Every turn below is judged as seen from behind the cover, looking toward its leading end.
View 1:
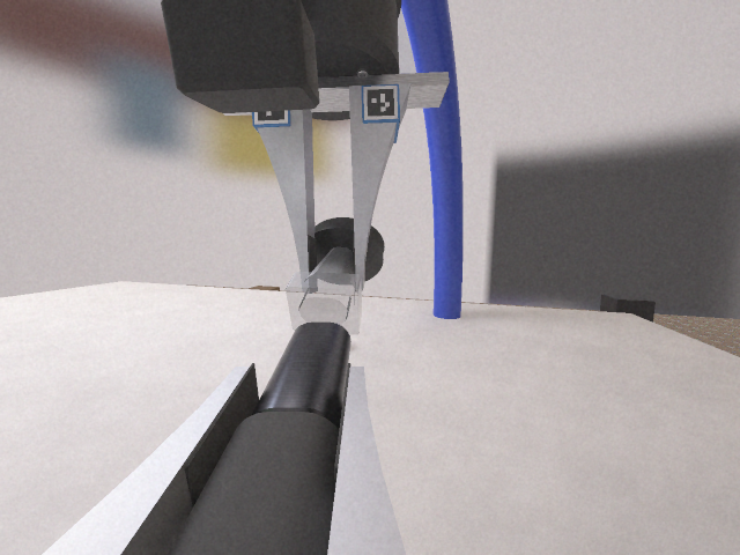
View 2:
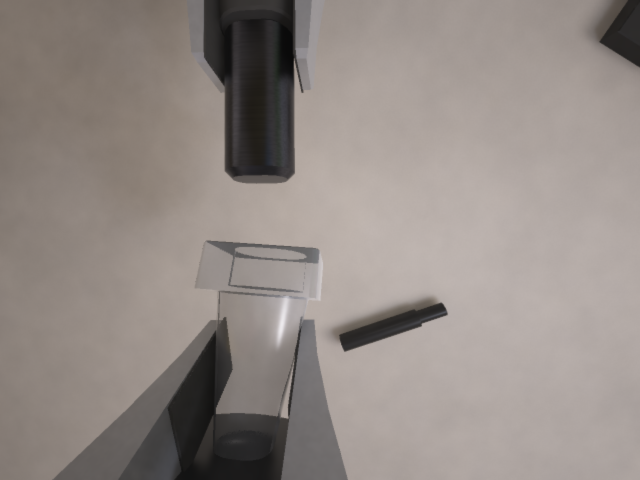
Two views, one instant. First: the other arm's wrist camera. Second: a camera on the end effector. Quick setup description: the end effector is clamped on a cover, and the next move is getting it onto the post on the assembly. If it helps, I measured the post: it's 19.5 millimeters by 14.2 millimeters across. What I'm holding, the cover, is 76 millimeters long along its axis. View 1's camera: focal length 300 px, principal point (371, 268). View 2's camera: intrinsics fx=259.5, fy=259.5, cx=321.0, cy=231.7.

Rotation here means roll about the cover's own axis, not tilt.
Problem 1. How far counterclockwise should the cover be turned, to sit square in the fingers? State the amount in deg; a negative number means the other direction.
-2
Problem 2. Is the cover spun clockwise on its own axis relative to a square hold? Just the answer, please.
No
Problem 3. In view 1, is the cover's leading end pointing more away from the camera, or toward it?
Toward
